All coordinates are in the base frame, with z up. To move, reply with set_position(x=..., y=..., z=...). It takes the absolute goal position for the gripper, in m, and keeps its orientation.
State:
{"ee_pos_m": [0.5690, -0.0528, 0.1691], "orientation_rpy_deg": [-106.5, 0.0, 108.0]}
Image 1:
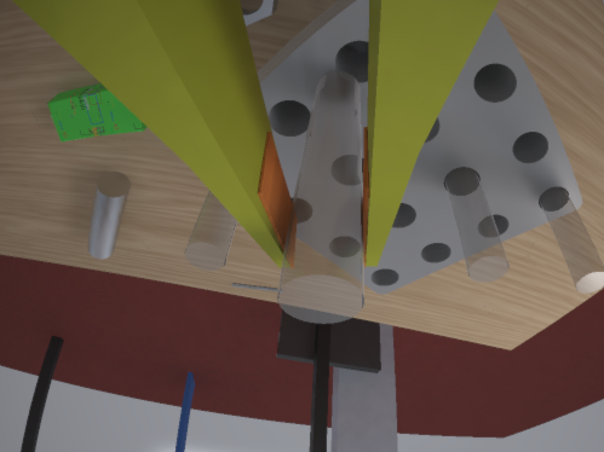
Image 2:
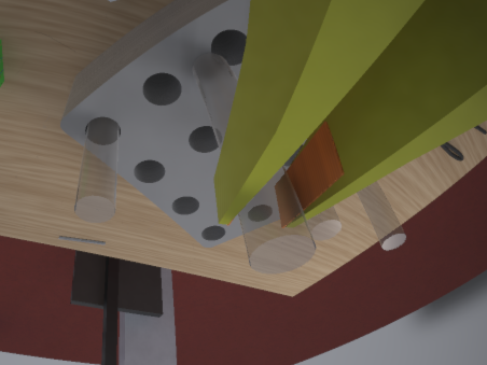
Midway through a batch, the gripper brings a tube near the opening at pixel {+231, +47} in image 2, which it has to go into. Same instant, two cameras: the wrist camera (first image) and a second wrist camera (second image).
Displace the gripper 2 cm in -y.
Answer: set_position(x=0.5690, y=-0.0728, z=0.1691)
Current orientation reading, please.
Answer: [-106.5, 0.0, 108.0]
